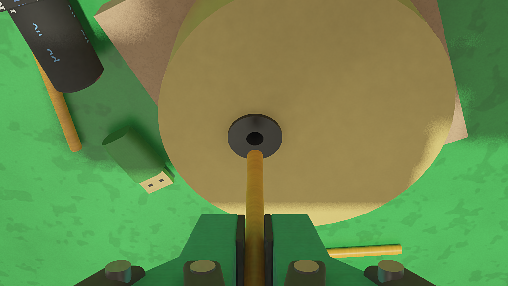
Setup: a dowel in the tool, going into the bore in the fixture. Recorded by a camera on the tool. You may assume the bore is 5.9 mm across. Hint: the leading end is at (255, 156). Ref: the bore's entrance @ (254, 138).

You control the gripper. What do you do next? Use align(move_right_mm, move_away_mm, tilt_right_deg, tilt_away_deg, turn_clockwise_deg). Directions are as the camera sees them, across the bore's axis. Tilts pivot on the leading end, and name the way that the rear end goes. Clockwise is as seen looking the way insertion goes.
align(0.0, 0.3, 0, 0, 0)
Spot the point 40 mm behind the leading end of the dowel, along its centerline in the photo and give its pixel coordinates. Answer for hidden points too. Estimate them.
(254, 259)
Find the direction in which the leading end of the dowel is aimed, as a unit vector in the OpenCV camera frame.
[0.00, -0.61, 0.79]
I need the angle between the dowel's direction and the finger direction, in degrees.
25.3°
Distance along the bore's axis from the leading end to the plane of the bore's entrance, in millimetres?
9.5 mm
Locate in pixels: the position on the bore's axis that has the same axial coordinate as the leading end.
(255, 156)
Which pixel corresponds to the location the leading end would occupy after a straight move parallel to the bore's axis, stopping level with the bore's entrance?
(255, 138)
